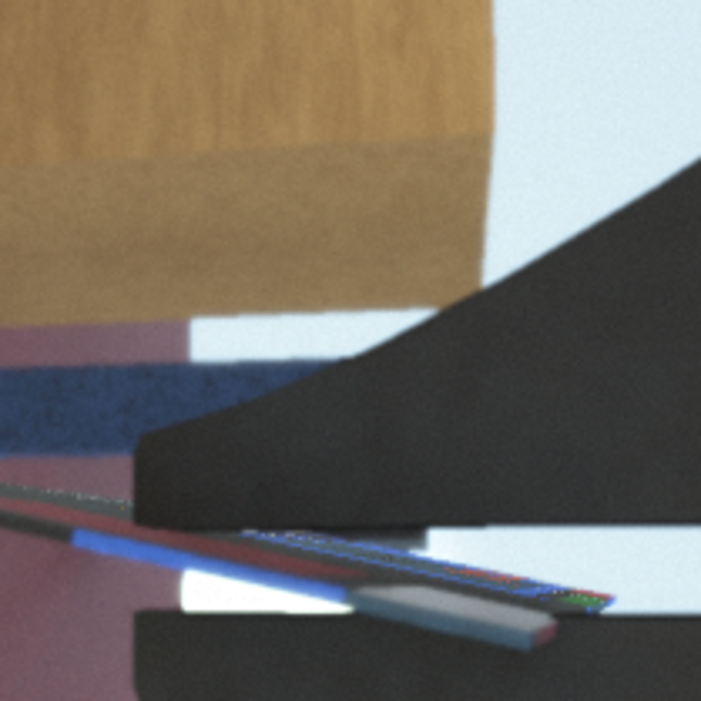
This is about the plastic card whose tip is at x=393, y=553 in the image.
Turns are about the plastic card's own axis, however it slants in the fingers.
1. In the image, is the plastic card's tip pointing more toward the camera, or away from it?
away
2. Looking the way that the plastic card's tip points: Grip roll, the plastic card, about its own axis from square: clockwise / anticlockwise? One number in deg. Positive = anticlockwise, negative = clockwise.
-12
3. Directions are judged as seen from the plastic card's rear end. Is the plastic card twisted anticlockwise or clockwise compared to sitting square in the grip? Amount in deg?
12° clockwise
